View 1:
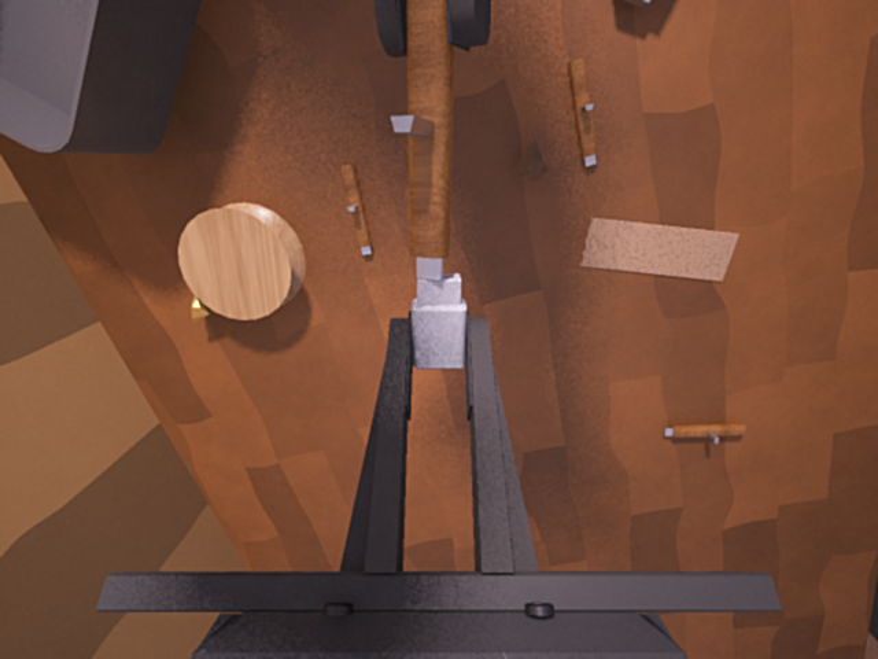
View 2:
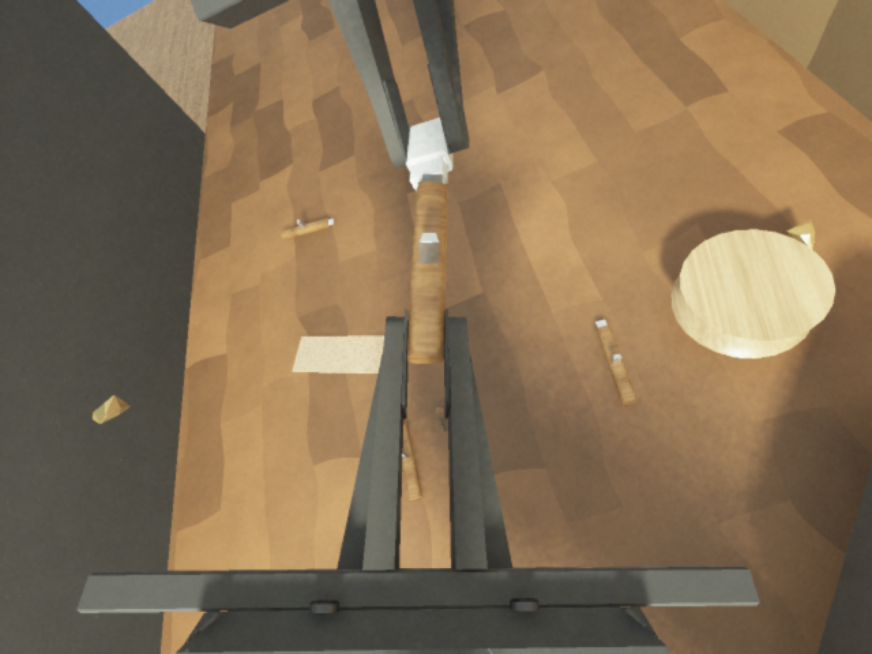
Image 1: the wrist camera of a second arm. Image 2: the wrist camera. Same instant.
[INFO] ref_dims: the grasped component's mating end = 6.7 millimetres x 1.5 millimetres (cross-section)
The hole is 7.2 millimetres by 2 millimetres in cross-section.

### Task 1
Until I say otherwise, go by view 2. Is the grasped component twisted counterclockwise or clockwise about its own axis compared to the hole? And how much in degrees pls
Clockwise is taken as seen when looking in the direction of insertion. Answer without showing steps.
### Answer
clockwise, 22°
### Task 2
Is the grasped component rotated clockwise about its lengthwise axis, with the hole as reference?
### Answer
yes
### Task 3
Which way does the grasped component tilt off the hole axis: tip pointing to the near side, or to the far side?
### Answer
near side
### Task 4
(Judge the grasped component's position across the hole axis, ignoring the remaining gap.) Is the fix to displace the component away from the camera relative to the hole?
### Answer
Yes
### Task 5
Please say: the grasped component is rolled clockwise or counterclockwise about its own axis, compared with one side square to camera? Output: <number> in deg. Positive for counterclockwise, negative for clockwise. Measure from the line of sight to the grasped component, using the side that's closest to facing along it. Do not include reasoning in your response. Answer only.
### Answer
1
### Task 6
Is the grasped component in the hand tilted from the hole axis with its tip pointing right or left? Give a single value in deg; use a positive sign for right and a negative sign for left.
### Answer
-1
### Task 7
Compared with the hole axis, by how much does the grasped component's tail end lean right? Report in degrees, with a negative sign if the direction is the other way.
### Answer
1
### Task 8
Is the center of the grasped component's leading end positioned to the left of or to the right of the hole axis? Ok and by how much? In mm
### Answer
right, 1.1 mm
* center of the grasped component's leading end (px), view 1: (429, 278)
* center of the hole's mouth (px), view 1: (439, 276)
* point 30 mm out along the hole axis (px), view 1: (439, 142)
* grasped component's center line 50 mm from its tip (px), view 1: (430, 30)
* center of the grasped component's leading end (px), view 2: (432, 175)
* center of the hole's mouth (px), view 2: (428, 182)
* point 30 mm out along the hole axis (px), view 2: (423, 261)
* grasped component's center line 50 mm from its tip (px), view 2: (426, 327)
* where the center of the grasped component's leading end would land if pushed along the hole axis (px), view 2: (432, 175)
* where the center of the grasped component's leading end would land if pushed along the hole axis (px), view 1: (429, 279)
